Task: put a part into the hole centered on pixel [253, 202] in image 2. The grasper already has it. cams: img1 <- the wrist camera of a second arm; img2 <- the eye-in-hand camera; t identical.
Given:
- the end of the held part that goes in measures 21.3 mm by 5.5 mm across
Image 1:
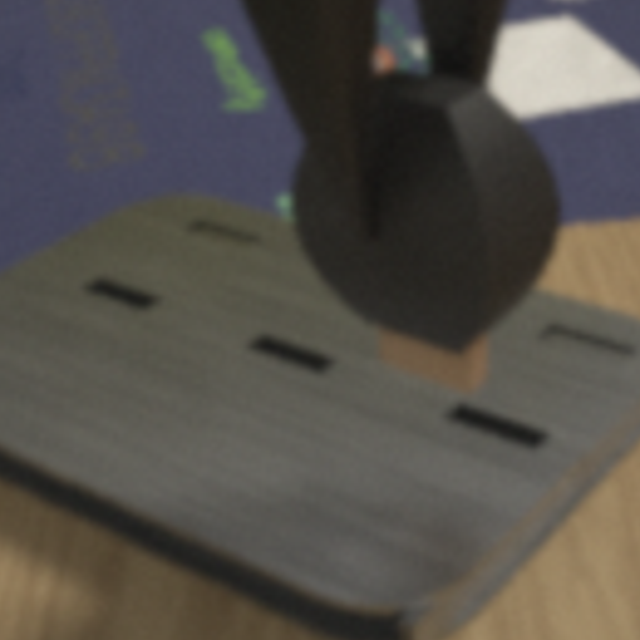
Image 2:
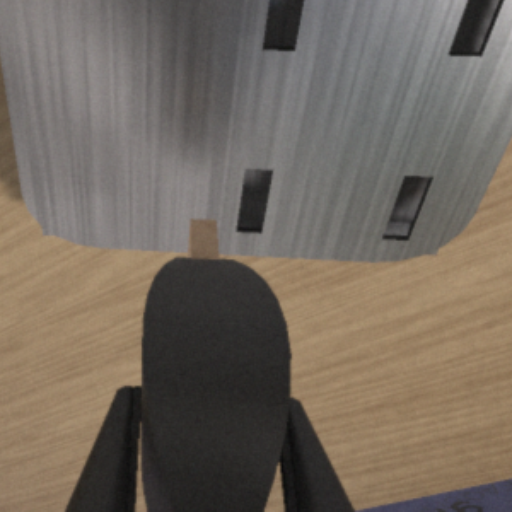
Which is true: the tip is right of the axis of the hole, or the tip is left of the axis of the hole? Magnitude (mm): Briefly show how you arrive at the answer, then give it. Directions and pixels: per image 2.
Tip at [200, 250], hole at [253, 202]
Gap along the axis ≈ 19.4 mm
Pushed straight in, it lands at [198, 186]
Its miss has a component of 54.0 px left
Scale that way ≈ 4.14 px/mm
Offset = 54.0 / 4.14 = 13.0 mm
So: left, 13.0 mm

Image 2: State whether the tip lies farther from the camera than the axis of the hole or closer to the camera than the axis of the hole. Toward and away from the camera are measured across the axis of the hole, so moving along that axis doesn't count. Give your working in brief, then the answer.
Image 2: tip at [200, 250], hole at [253, 202]
Image 1: tip at [433, 372], hole at [497, 425]
Let g be the gap along the axis, d the offset away from image 2's camera, and s the offset to the right in image 2
s ≈ -13.0 mm
In image 2 it looks 9.3 mm out along the axis: 0.73 g + 0.68 d + 0.04 s = 9.3
In image 1 it looks 10.7 mm out along the axis: 0.81 g - 0.26 d + 0.52 s = 10.7
Solving: g = 19.5 mm, d = -6.5 mm
So: closer
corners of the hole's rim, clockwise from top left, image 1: [442, 417], [460, 402], [552, 433], [535, 450]
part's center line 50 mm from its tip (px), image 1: [419, 124]
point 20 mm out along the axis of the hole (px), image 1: [493, 342]
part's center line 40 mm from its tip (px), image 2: [207, 438]
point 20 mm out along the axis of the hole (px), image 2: [261, 269]
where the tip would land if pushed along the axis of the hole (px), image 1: [439, 453]

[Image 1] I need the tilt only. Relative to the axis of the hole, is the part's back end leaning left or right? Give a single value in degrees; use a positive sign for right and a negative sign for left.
1

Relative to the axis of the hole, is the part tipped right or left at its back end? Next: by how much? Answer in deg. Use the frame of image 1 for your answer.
right, 1°
